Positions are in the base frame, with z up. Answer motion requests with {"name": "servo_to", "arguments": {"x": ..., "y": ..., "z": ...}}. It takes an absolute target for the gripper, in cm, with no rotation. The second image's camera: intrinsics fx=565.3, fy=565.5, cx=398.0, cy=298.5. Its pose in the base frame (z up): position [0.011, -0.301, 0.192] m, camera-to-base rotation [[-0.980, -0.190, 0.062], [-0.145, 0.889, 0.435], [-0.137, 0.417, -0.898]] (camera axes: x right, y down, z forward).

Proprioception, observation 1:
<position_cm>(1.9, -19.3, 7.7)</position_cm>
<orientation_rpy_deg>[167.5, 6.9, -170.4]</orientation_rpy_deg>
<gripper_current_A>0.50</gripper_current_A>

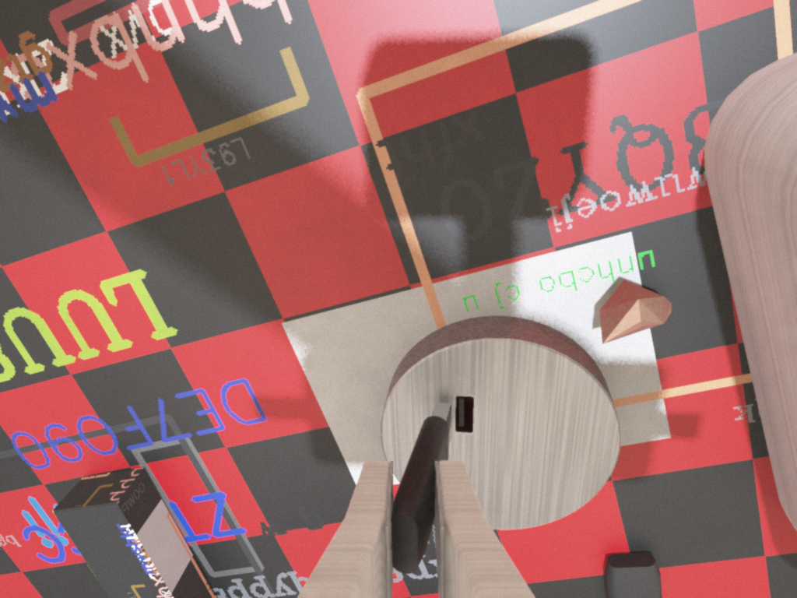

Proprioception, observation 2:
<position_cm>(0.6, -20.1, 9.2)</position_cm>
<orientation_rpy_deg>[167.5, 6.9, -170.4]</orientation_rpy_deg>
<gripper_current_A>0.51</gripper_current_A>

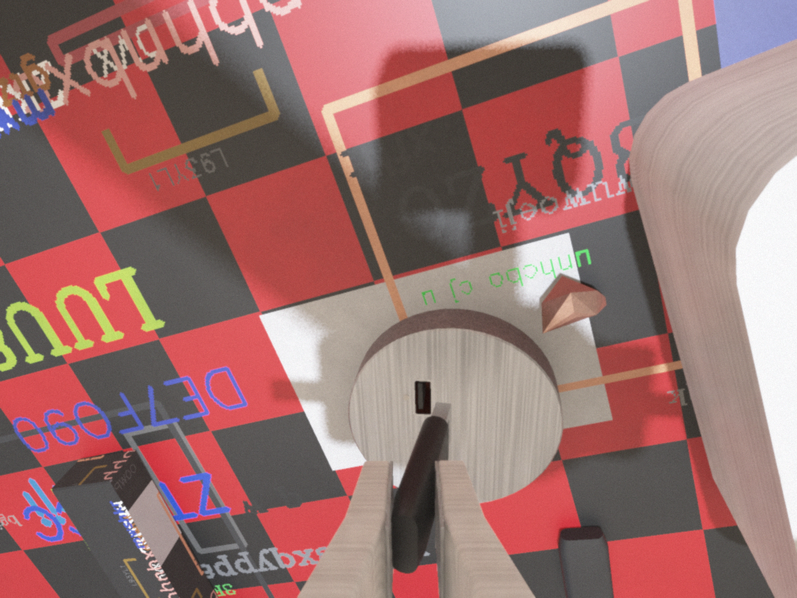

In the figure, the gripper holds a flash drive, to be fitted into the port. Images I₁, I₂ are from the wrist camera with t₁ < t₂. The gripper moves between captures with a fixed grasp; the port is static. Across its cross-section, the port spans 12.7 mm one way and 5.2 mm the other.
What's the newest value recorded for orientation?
[167.5, 6.9, -170.4]
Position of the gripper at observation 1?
(1.9, -19.3, 7.7)
